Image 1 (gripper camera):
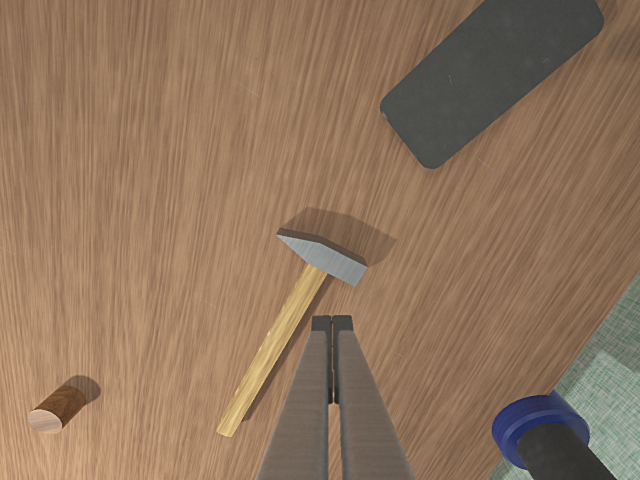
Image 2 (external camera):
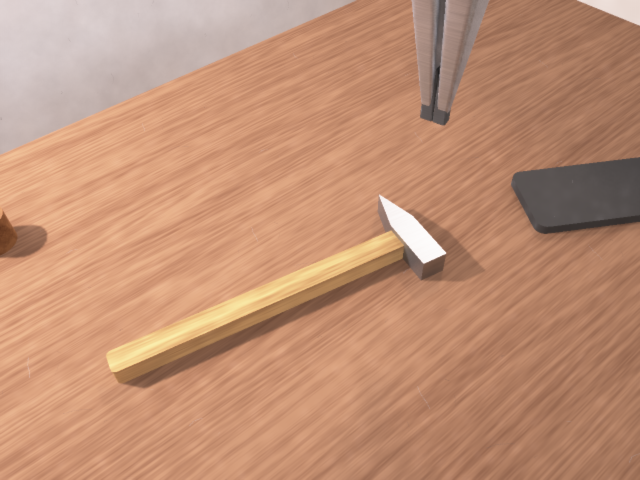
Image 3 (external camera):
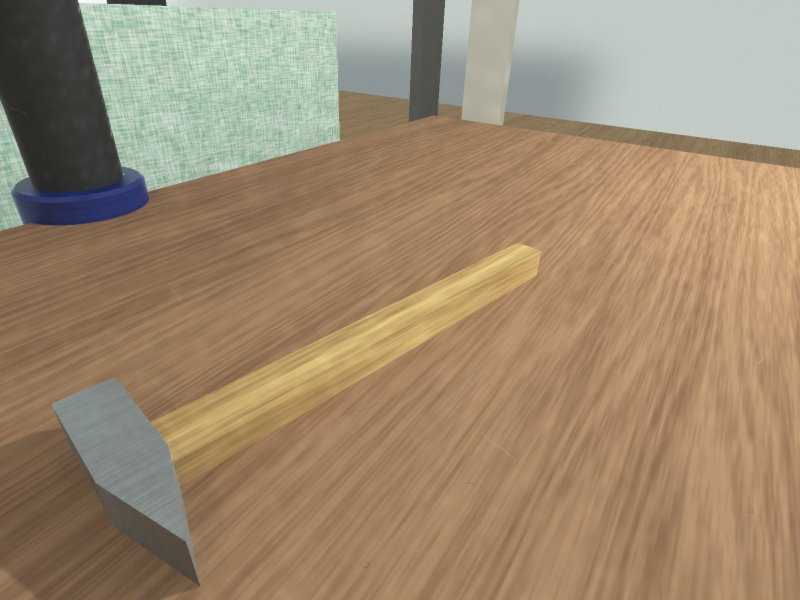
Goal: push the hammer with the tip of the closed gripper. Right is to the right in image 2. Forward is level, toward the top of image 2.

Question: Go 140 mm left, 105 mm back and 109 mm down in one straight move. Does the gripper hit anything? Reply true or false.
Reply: false
